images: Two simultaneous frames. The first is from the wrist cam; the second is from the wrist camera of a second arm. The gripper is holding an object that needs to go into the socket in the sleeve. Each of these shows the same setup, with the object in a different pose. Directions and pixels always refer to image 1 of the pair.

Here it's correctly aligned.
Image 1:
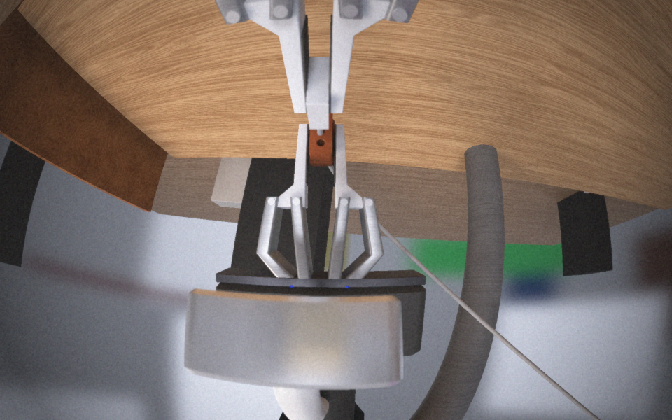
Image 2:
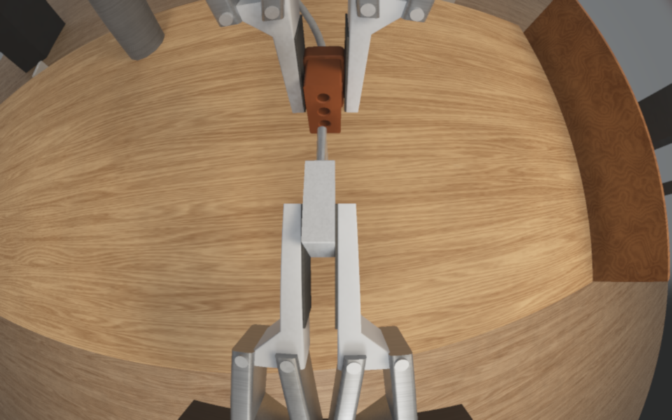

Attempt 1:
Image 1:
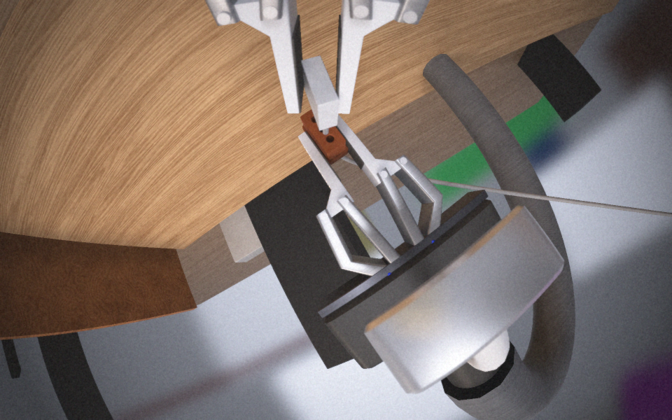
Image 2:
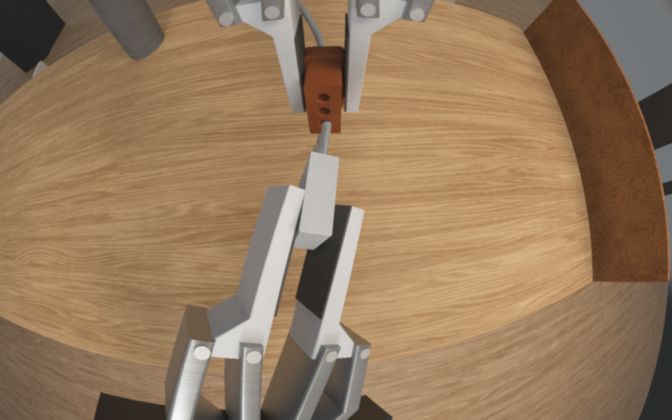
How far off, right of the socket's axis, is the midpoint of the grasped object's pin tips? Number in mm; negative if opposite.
0.4
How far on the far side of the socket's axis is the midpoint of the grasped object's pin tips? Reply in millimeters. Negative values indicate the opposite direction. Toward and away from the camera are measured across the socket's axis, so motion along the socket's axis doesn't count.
0.5
